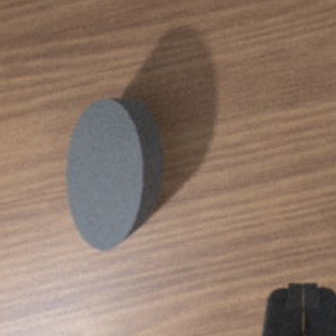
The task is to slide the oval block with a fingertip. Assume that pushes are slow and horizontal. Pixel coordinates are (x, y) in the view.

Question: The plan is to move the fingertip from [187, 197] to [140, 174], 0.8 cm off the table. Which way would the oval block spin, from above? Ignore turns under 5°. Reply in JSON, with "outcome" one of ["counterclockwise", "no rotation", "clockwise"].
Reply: {"outcome": "no rotation"}
